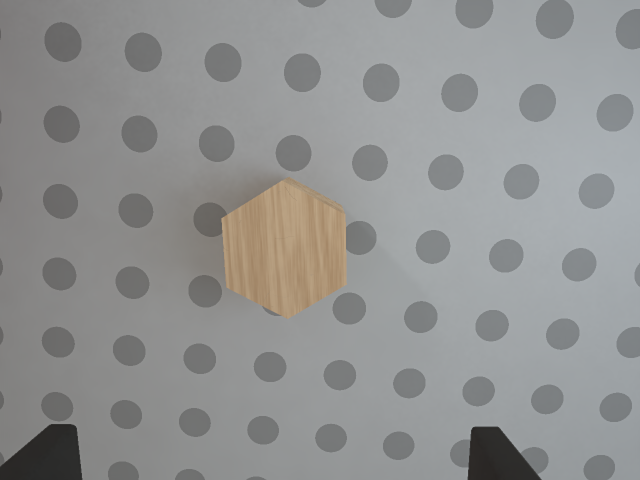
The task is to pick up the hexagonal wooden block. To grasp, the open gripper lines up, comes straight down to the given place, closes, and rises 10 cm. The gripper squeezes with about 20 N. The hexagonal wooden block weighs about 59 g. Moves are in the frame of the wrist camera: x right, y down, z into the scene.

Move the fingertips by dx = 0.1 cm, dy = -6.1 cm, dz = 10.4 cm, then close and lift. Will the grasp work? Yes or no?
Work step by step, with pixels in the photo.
Open fingertips: [199, 228] and [398, 228]
Their height above the table: 1.7 cm
Way in: clear.
The fingers overlap it by 2.3 cm from their tips.
Width at the pads: 5.2 cm
Once gripped, the pads press on it head-on.
Weight: about 59 g
Center of mass: [288, 243], 0.7 cm horizontally from the middle of where it's gripped
The pads can hold that.
Answer: Yes

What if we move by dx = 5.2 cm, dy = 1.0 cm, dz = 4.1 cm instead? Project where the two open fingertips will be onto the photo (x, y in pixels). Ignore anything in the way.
[297, 432] and [579, 433]
